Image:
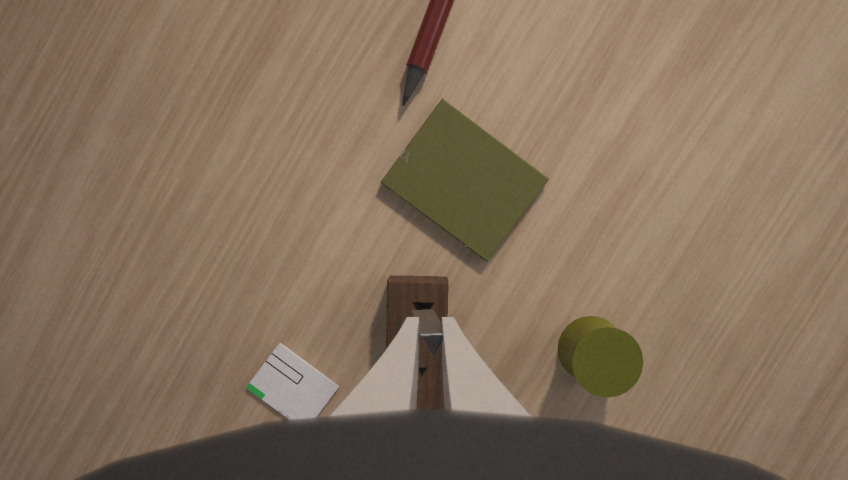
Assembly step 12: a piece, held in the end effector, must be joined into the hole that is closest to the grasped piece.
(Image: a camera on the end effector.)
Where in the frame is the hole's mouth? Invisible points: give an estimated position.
(423, 308)

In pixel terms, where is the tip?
(422, 315)

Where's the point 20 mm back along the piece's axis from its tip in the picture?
(427, 328)

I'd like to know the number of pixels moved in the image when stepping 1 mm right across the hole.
2.5

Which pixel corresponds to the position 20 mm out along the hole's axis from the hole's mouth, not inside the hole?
(422, 318)

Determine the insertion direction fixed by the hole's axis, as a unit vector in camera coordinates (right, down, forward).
[0.00, -0.04, 1.00]

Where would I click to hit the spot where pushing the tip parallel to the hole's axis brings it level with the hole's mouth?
(423, 302)

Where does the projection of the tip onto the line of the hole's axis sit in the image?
(422, 323)

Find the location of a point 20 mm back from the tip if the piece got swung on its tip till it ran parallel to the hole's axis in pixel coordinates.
(421, 328)

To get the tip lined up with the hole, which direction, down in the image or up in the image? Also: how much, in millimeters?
2.7 mm down

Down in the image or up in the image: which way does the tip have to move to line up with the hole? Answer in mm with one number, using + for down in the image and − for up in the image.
2.7

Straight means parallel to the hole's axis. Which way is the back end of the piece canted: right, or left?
It's canted right.

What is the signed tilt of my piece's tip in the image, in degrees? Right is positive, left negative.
-5.1°
